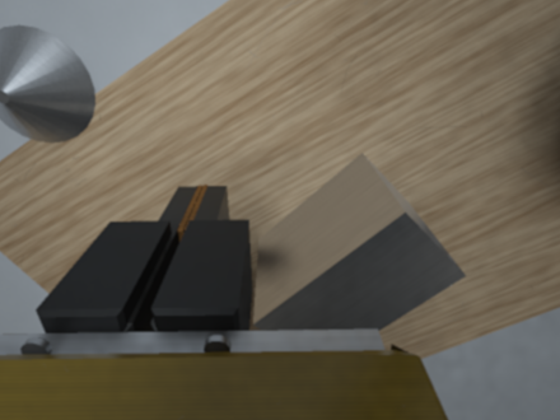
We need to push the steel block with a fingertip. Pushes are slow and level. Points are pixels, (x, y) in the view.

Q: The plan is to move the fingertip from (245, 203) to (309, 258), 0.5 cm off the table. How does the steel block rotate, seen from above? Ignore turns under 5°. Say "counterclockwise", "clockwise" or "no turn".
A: counterclockwise
